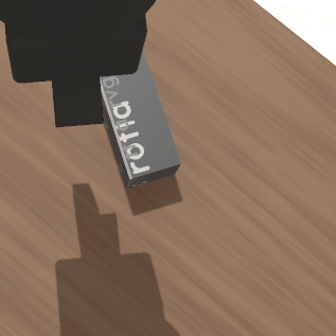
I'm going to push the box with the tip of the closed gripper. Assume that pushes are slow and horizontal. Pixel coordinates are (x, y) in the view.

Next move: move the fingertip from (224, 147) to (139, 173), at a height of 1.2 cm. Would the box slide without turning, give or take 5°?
No
